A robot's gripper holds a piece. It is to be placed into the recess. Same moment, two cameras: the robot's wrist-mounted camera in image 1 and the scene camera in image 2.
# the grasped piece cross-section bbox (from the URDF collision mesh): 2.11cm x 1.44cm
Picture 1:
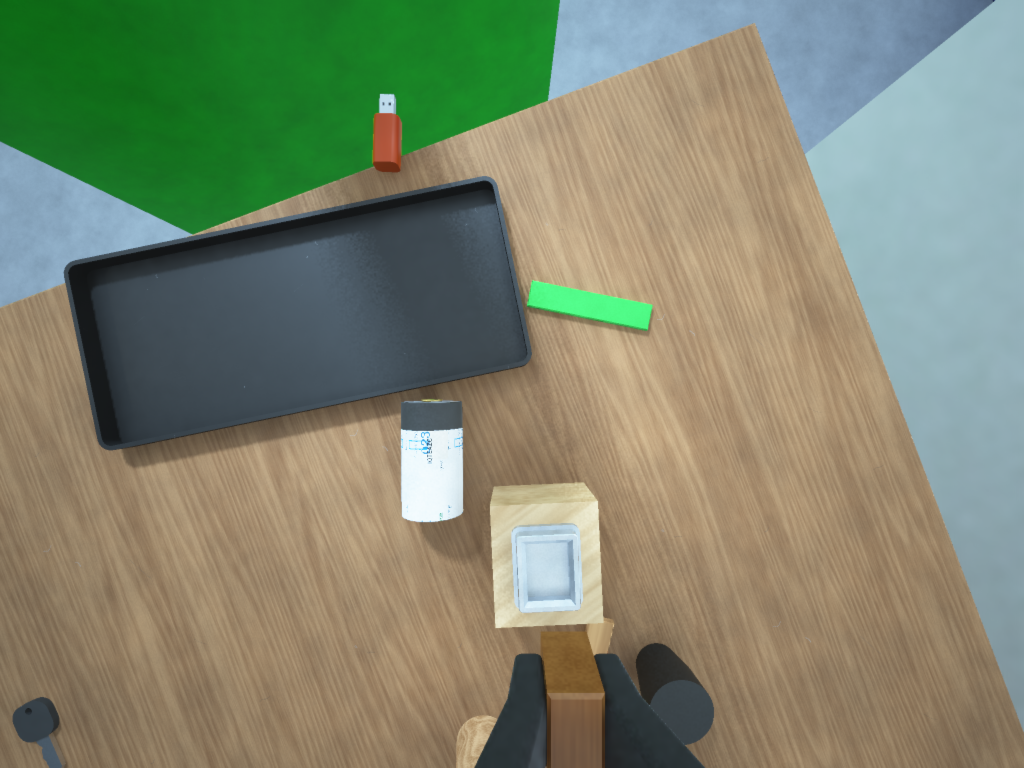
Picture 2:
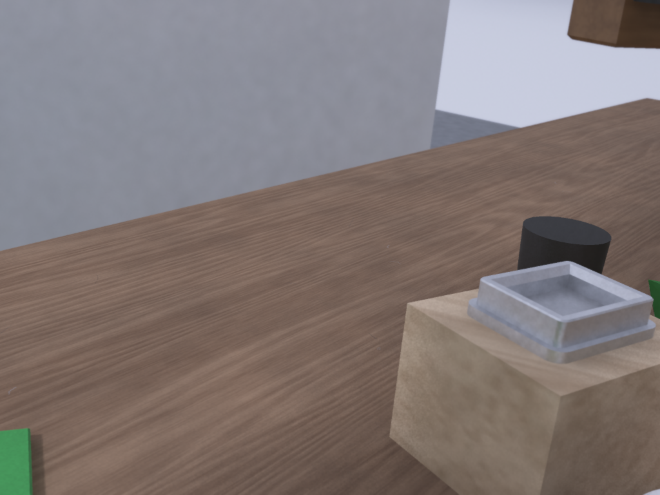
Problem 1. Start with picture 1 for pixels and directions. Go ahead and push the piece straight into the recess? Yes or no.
No. Turn the piece 3° counterclockwise, as seen from its back end. Then guide it straight in.
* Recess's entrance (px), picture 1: (548, 573)
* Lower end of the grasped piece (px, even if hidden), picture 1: (563, 663)
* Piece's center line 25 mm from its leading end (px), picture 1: (574, 727)
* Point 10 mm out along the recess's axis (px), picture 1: (550, 583)
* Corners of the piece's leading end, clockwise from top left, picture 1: (543, 632), (583, 632), (583, 693), (543, 693)
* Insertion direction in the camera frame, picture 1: [0.00, 0.00, 1.00]
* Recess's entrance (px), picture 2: (566, 287)
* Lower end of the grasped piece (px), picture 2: (621, 44)
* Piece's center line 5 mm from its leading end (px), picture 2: (626, 22)
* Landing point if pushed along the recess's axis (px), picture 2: (571, 288)
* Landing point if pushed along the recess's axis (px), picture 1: (547, 576)
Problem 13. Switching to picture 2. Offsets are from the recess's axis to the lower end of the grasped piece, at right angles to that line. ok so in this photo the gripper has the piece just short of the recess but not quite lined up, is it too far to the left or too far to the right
too far to the right
